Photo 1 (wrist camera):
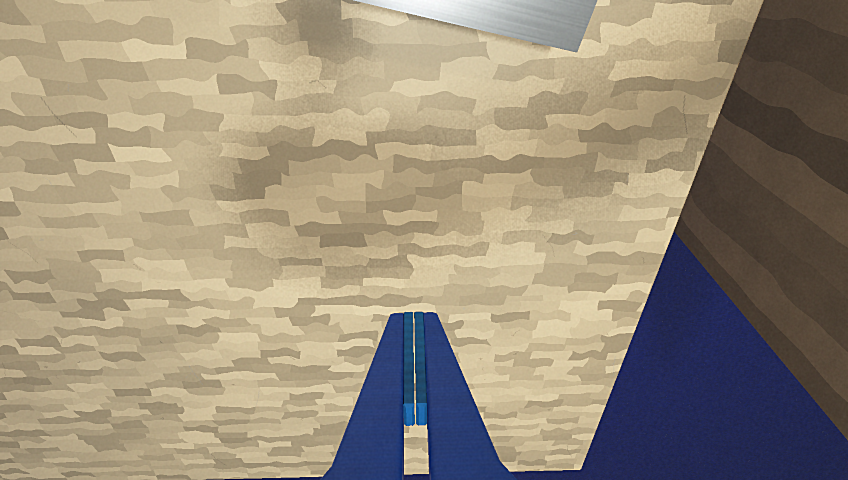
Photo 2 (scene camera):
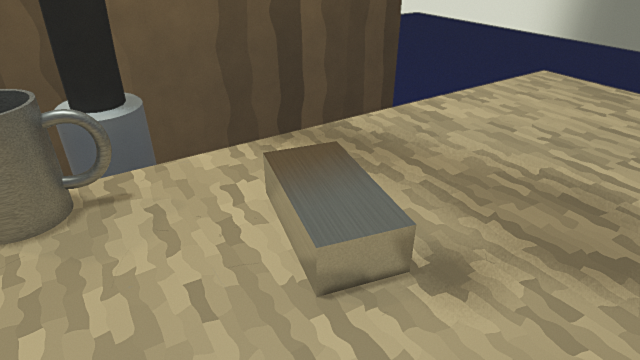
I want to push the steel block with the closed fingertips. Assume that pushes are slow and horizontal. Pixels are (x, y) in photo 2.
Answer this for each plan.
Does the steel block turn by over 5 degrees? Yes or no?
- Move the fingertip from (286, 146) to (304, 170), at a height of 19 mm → No
